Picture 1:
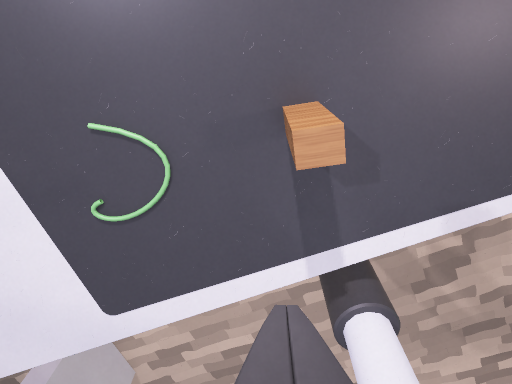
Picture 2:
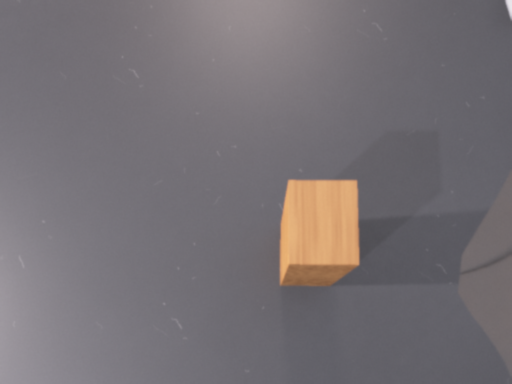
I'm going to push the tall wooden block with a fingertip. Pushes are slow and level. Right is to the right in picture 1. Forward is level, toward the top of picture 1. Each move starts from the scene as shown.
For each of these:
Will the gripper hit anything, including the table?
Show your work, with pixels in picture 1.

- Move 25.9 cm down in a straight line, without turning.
Path of the gripper's tip: (285, 315) to (270, 142)
Height above the table: 26.4 cm to 0.5 cm
After 18.0 cm, a finger hits the tall wooden block at (296, 170).
Answer: Yes.

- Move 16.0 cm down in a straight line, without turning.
Path of the gripper's tip: (285, 315) to (272, 172)
Height above the table: 26.4 cm to 10.4 cm
Nothing is in the way.
Answer: No.

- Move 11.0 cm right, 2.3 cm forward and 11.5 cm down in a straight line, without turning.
Path of the gripper's tip: (285, 315) to (441, 163)
Height above the table: 26.4 cm to 15.0 cm
Nothing is in the way.
Answer: No.

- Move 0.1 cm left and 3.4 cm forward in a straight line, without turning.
Path of the gripper's tip: (285, 315) to (284, 235)
Height above the table: 26.4 cm to 26.4 cm
Nothing is in the way.
Answer: No.
